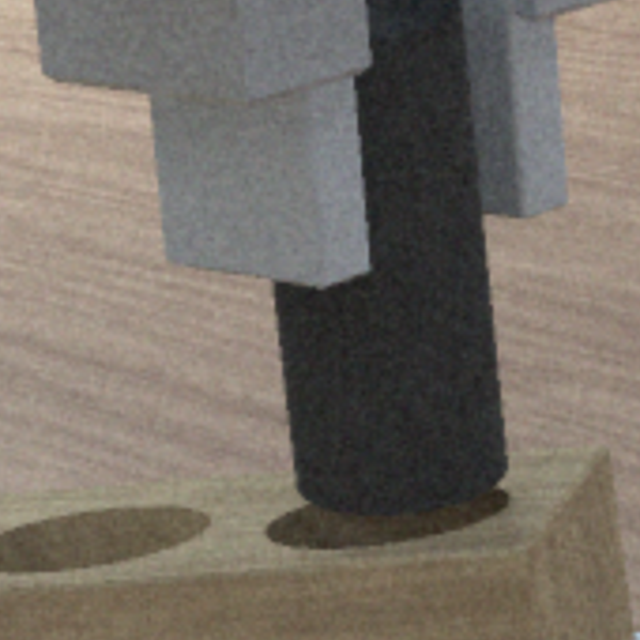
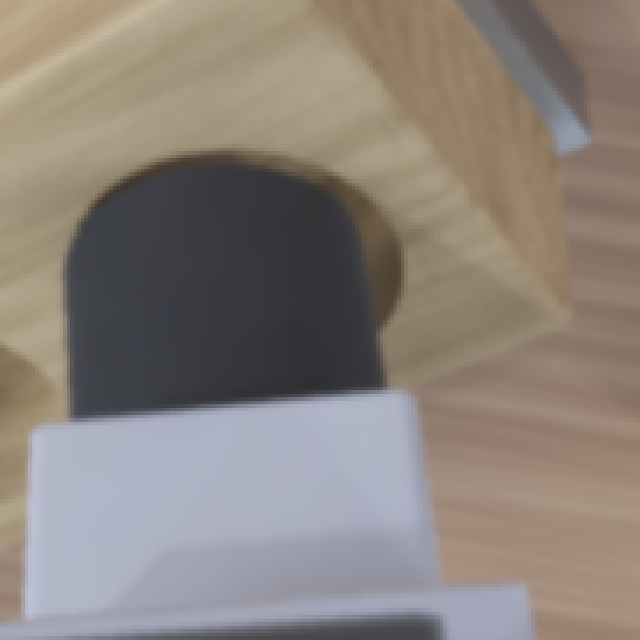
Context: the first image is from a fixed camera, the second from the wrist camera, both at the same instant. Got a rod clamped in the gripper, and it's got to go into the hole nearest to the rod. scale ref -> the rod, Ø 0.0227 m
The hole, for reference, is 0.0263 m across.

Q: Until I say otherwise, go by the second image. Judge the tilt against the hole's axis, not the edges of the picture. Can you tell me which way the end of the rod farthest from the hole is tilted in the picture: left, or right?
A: Right
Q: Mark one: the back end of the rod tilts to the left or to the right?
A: right
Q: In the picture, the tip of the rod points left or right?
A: left
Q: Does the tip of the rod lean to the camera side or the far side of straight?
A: It leans to the camera side, by 3.4°.
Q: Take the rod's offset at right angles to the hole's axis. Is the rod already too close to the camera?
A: Yes
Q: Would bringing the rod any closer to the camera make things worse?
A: Yes
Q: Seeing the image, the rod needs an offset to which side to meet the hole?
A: The right
